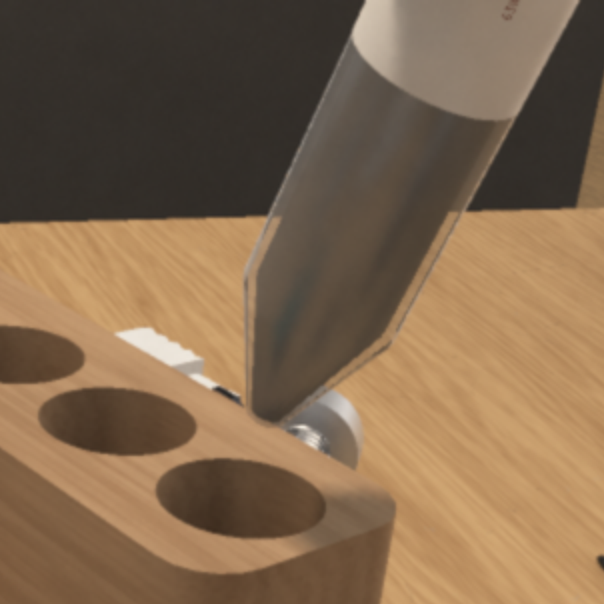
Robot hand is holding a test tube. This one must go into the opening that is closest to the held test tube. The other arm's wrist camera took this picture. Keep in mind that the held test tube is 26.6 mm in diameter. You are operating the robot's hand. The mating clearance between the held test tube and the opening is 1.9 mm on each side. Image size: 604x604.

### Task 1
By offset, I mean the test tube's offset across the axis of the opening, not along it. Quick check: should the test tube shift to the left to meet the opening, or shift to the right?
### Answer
It should shift to the left.
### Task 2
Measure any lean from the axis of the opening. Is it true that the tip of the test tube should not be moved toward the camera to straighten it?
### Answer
No
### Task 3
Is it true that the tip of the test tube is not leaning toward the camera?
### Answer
Yes
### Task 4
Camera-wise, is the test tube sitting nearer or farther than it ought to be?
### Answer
nearer
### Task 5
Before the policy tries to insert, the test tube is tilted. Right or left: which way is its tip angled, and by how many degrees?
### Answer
Left, 16 degrees
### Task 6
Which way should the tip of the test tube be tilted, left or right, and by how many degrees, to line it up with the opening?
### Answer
Right, 16 degrees
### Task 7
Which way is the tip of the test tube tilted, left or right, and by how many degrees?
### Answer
Left, 16 degrees
